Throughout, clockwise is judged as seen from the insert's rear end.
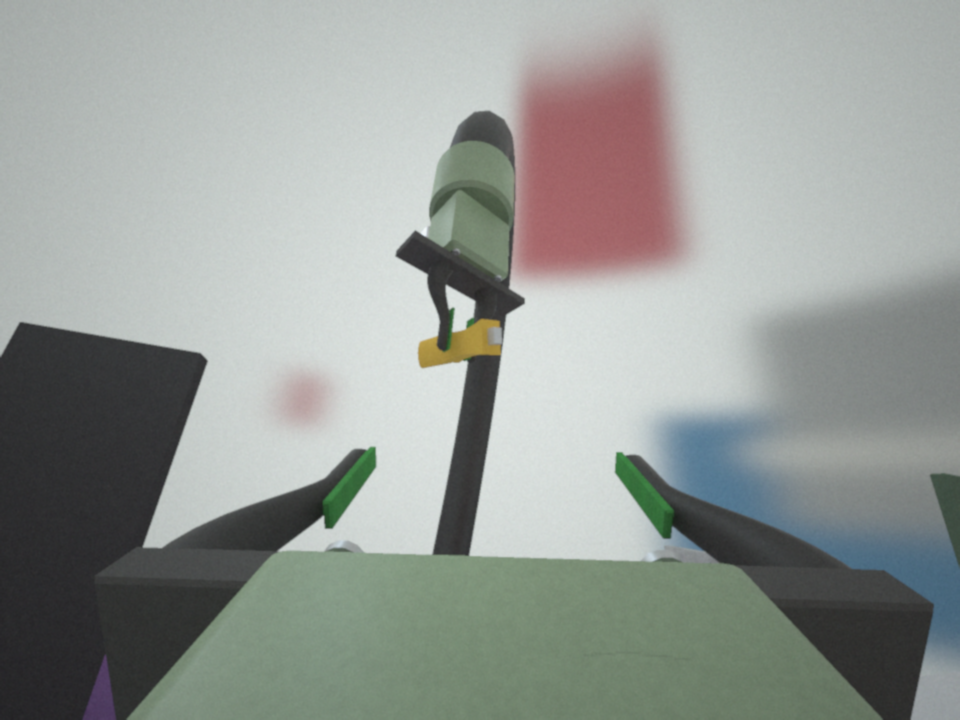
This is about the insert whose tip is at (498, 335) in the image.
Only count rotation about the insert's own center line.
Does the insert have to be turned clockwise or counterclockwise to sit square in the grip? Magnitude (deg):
19° counterclockwise

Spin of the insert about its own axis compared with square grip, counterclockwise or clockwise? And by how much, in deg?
19° clockwise
